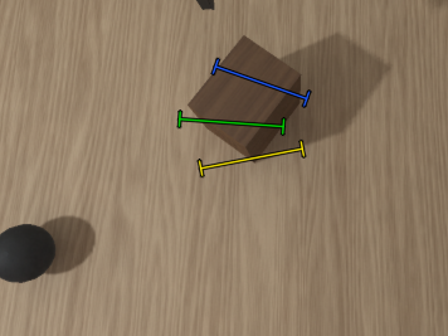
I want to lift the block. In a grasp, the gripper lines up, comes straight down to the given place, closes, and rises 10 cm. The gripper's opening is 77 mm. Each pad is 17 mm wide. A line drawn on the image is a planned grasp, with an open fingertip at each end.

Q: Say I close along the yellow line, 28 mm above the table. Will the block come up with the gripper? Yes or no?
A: No
